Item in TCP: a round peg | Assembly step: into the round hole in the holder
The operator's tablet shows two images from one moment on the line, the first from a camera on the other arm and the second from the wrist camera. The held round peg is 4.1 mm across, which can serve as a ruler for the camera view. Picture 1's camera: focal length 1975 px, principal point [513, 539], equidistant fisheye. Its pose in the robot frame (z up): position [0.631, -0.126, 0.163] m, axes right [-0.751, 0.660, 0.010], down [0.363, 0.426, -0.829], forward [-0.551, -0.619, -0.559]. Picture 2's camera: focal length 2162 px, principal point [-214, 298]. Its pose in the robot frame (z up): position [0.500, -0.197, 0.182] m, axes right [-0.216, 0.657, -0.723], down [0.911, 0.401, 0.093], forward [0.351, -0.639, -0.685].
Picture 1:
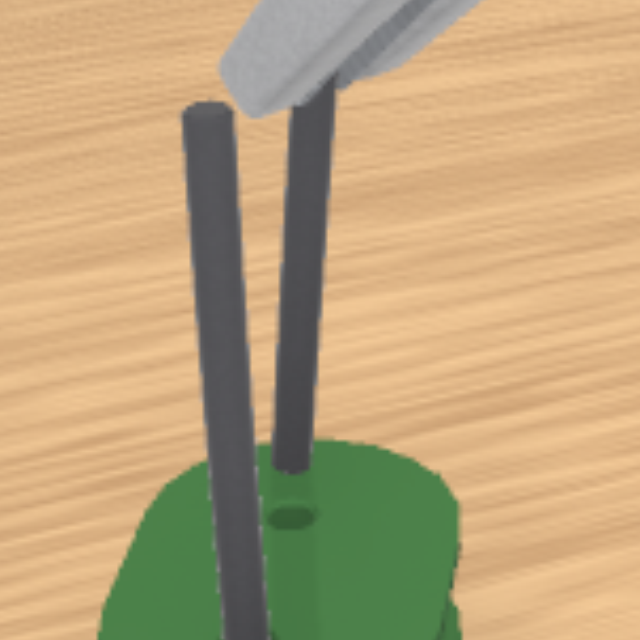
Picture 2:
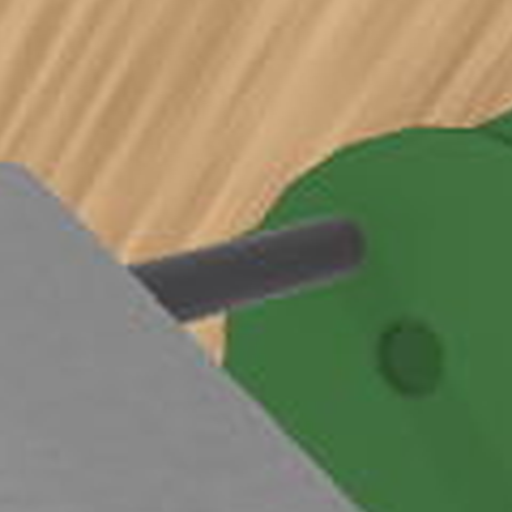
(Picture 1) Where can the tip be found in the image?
[291, 464]
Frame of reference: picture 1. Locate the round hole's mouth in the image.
[290, 514]
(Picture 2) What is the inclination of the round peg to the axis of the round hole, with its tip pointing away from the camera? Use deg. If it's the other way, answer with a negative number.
7
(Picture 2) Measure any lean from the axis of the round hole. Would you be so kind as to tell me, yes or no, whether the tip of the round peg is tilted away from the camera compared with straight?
Yes
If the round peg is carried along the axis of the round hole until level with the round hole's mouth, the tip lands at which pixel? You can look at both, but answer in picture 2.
[340, 245]
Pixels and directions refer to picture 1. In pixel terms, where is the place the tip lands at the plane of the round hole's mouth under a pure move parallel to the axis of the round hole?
[291, 468]
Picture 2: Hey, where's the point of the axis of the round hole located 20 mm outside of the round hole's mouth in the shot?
[219, 398]
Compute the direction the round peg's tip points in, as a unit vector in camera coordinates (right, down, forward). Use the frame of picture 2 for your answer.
[0.62, -0.13, 0.77]
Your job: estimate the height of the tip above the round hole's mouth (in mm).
0
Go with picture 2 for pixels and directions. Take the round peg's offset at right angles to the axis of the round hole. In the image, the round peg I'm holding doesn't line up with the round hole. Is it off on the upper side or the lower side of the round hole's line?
upper
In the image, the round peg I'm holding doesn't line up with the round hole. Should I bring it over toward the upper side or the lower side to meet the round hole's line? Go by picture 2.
lower
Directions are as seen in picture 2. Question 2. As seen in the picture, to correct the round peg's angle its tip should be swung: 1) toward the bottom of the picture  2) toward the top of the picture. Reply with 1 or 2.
1
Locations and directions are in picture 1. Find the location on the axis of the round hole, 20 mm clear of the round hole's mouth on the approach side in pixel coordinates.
[279, 328]
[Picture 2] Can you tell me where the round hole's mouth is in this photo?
[404, 359]
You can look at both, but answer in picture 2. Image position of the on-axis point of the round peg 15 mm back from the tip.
[229, 275]
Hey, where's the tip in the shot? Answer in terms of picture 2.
[337, 246]
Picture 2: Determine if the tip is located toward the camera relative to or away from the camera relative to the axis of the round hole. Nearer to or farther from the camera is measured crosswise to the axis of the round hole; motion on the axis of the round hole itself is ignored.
away
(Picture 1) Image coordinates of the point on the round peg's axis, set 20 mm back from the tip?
[300, 294]
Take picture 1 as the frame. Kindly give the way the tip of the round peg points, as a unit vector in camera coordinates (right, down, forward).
[-0.11, 0.77, 0.63]
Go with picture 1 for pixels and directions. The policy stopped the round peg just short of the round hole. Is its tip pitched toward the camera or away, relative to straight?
Its tip is pitched away from the camera.
